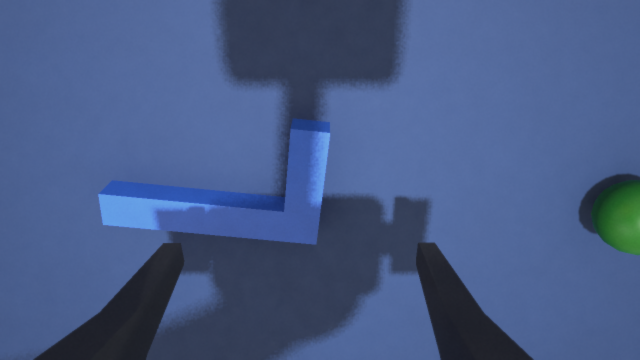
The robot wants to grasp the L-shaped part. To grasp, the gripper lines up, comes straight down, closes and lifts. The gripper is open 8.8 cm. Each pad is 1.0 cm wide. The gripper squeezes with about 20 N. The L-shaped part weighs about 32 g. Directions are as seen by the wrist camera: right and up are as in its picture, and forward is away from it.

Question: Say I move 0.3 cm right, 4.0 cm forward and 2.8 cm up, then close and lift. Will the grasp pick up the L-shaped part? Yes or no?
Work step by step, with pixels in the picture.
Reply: Open fingertips: [216, 179] and [403, 178]
Their height above the table: 0.8 cm
Way in: clear.
The fingers overlap it by 0.6 cm from their tips.
Width at the pads: 1.8 cm
Once gripped, the pads press on it about 5° from head-on.
Weight: about 32 g
Center of mass: [239, 200], 3.5 cm horizontally from the middle of where it's gripped
The pads can hold that.
Answer: Yes

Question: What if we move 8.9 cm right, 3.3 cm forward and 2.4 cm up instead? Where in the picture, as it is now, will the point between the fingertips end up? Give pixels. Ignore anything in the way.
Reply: [499, 187]

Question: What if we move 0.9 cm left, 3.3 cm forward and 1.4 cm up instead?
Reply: [283, 209]

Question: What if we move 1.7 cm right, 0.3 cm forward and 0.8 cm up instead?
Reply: [343, 229]

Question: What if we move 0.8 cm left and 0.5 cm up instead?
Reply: [278, 238]

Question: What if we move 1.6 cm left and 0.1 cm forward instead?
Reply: [257, 251]

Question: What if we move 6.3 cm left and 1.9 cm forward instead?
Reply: [153, 244]

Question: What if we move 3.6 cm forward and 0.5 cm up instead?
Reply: [303, 228]
